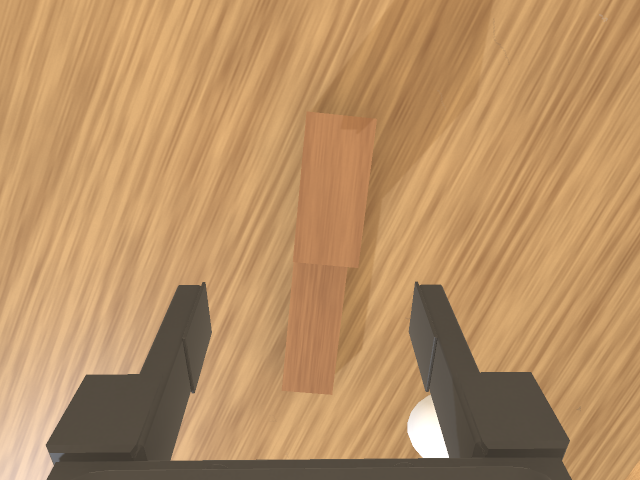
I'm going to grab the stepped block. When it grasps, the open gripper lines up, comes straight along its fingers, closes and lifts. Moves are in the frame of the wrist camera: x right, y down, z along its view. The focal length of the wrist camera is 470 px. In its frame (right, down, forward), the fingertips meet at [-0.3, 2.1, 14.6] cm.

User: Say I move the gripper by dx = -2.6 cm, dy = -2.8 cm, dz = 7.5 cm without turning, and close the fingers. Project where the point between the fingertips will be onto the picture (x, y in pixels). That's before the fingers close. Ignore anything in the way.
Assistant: [258, 224]

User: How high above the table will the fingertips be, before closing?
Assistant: 2.4 cm

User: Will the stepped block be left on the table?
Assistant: Yes.

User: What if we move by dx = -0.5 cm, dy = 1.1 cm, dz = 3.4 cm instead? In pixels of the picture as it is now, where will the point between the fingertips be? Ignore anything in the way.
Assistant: [298, 323]

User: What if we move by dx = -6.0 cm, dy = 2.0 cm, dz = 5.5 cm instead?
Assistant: [172, 335]
